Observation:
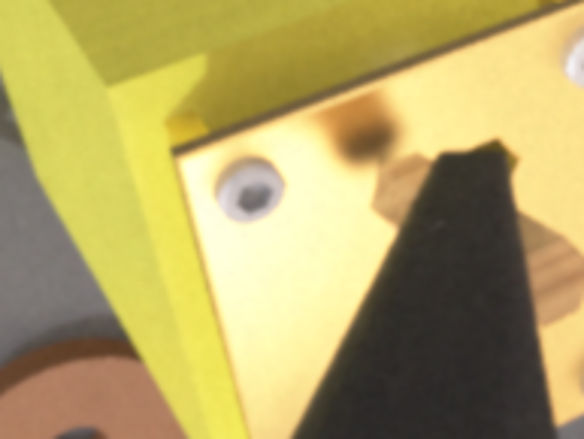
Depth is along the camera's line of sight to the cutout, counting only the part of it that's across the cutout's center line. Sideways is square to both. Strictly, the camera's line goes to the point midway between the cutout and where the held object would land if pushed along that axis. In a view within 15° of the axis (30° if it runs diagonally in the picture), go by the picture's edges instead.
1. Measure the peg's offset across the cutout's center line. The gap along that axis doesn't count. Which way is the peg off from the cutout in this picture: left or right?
left

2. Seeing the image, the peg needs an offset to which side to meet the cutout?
The right

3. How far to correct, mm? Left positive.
-6.4 mm

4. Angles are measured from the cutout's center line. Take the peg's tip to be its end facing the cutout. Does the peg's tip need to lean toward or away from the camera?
It needs to lean toward the camera.

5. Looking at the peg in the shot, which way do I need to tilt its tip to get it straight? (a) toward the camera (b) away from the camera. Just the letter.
a

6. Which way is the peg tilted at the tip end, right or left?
Left

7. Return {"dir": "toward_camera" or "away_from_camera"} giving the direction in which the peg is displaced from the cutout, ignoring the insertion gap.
{"dir": "toward_camera"}

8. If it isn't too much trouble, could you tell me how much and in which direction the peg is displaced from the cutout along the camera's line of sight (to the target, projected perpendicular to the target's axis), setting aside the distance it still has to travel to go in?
9.4 mm toward the camera
